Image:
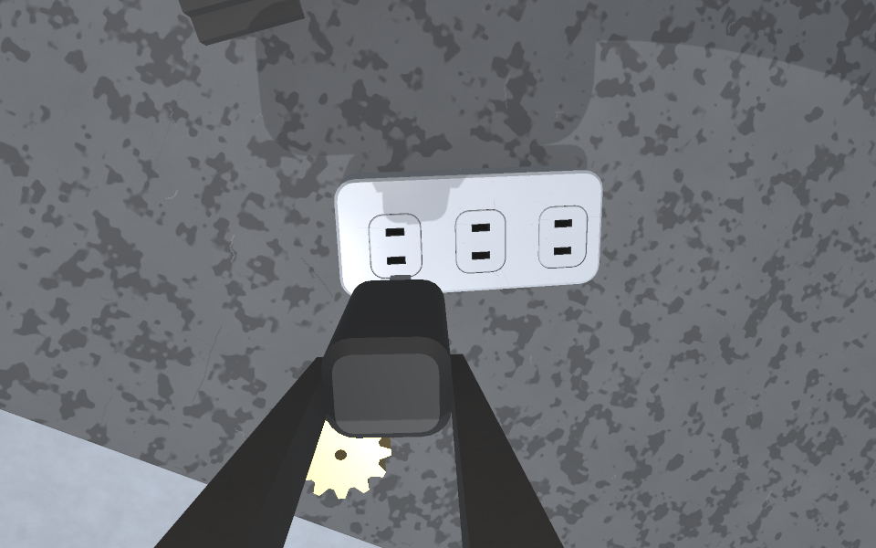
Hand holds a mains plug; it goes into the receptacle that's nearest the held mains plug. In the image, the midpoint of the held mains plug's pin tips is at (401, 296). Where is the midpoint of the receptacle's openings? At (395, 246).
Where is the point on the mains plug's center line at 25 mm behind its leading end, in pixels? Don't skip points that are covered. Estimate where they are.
(397, 323)

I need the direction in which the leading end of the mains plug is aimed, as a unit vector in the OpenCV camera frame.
[-0.02, -0.26, 0.97]

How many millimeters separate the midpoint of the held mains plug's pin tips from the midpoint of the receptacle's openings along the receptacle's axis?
Hard to tell from nearly end-on: probably 49 to 75 mm. A side view would settle it.

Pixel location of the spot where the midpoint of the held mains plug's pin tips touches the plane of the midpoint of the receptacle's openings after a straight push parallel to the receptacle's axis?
(390, 250)

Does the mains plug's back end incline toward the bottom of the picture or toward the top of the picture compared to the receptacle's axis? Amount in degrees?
1 deg down

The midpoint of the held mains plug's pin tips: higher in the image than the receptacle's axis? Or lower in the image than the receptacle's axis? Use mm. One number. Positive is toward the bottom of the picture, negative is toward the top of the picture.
1.9

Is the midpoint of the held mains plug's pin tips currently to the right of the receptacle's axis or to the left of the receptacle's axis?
Left
